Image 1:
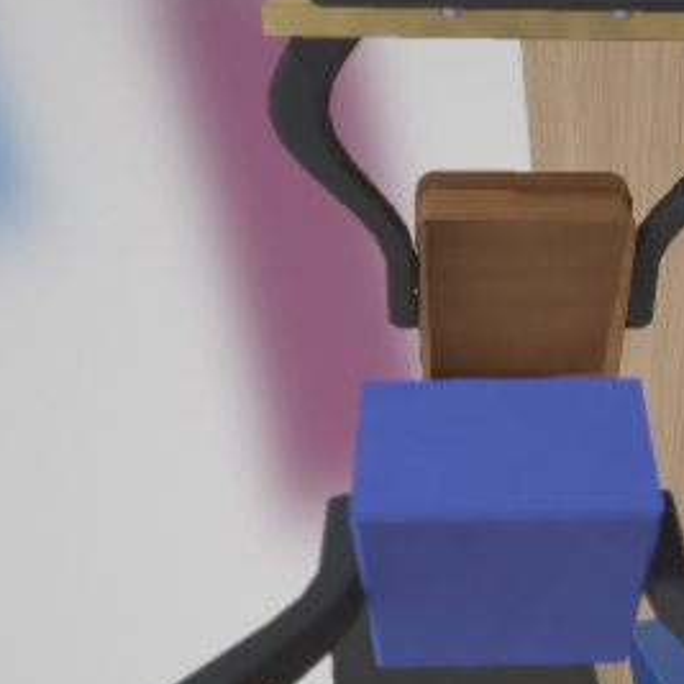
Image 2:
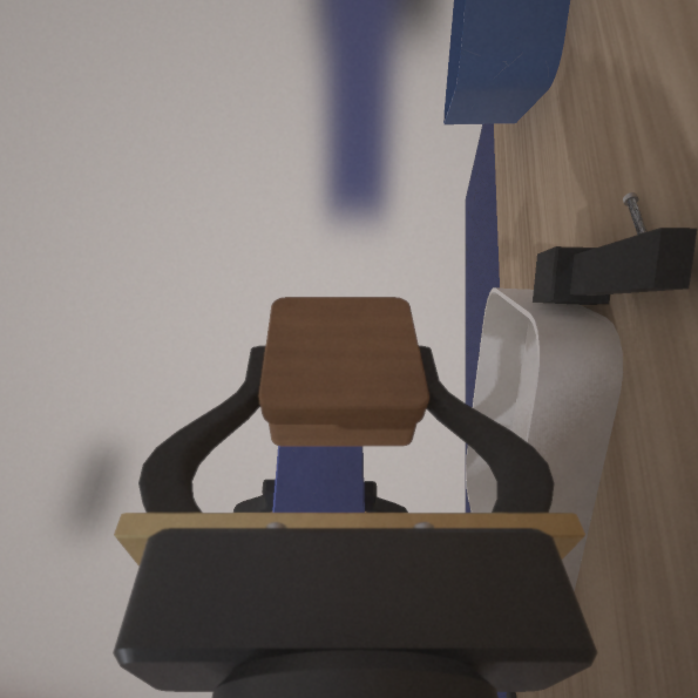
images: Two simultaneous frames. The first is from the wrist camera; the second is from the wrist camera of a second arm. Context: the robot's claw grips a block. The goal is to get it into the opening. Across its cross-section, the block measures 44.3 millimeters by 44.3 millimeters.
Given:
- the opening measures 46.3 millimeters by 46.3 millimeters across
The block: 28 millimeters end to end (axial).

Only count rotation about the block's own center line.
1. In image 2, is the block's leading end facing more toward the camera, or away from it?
Toward

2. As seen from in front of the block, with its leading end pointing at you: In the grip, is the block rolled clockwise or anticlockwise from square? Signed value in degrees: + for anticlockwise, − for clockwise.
-0.1
